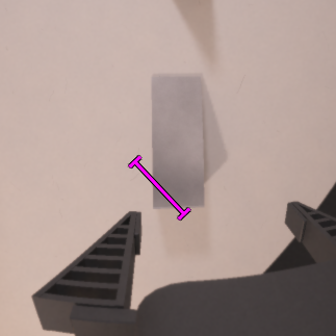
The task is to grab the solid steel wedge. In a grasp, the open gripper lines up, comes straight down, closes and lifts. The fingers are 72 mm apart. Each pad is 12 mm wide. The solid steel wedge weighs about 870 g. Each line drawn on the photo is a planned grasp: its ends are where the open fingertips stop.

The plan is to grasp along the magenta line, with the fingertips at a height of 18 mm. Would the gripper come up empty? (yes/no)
yes
